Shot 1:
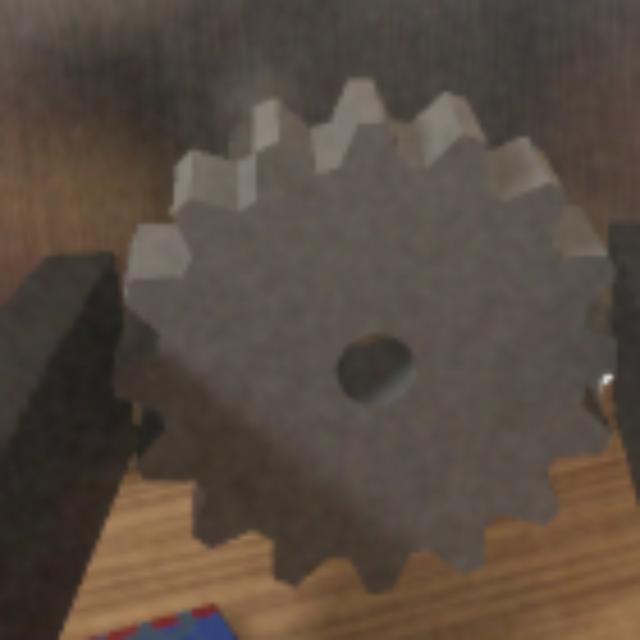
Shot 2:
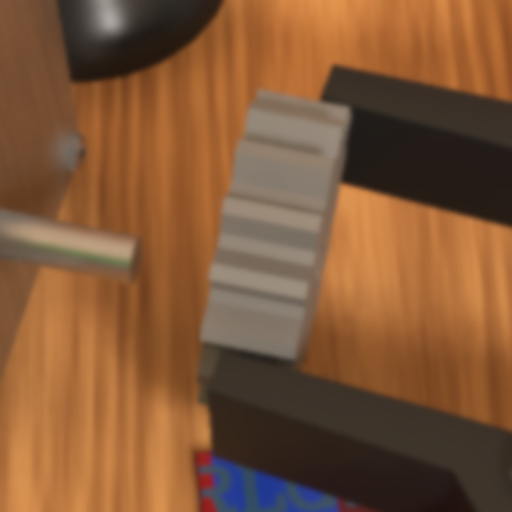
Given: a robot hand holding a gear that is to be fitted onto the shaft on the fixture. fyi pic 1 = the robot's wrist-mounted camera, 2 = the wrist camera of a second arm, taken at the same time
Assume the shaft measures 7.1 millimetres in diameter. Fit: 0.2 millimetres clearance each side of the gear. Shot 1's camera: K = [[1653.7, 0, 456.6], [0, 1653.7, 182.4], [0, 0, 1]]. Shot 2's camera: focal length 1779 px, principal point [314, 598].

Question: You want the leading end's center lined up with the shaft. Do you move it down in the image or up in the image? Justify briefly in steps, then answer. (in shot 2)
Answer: Leading end at [230, 249], shaft at [136, 260]
Gap along the axis ≈ 11.4 mm
Pushed straight on, it lands at [159, 235]
Its miss has a component of 28.6 px up in the image
Scale that way ≈ 6.67 px/mm
Offset = 28.6 / 6.67 = 4.3 mm
=> down
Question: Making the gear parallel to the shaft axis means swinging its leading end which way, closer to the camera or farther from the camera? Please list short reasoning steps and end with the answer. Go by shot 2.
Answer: If it were straight, the gear would be seen about 80° from end-on
It's seen about 85° from end-on
Its rear end leans 85 - 80 = 5° farther from the camera, so its leading end points closer to the camera
=> farther
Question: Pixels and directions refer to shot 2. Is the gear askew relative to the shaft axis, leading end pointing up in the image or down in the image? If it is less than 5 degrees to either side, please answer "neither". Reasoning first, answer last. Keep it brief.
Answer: Leading end at [230, 249]
10 mm back along its center line: [293, 262]
If it were straight, that would be at [293, 262]
The difference has a component of 0.6 px down in the image
At about 6.56 px/mm, that's 0.6 / 6.56 = 0.1 mm
Its rear end leans asin(0.1 / 10) = 1° that way, so its leading end points up in the image
=> neither
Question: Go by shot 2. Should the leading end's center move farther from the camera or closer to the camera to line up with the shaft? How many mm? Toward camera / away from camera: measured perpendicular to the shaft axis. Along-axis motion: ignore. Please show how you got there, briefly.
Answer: Shot 2: leading end at [230, 249], shaft at [136, 260]
Shot 1: leading end at [364, 310], shaft at [252, 206]
Let g be the gap along the axis, d the offset away from shot 2's camera, and s the offset downward in shot 2
s ≈ -4.3 mm
In shot 2 it looks 14.0 mm out along the axis: 0.98 g + 0.22 d = 14.0
In shot 1 it looks 12.4 mm across the axis (right is positive): 0.7 d - 0.72 s = 12.4
Solving: g = 11.3 mm, d = 13.3 mm
=> closer, 13.3 mm
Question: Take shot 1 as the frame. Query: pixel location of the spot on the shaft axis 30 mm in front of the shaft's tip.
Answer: [243, 299]
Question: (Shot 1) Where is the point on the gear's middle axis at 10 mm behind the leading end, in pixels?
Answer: [372, 352]
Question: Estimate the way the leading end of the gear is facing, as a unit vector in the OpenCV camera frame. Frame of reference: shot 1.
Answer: [-0.13, -0.33, 0.94]
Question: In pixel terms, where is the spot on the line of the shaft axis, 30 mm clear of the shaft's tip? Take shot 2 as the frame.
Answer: [332, 299]
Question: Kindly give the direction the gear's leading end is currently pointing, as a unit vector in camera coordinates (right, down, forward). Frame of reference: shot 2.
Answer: [-0.98, -0.20, 0.01]
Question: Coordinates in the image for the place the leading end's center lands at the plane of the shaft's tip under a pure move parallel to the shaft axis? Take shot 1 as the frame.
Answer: [360, 275]
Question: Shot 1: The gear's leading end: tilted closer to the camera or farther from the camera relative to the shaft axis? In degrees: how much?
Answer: closer, 4 degrees
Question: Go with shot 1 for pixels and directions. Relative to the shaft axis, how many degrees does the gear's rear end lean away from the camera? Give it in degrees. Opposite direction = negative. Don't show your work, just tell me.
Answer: 4
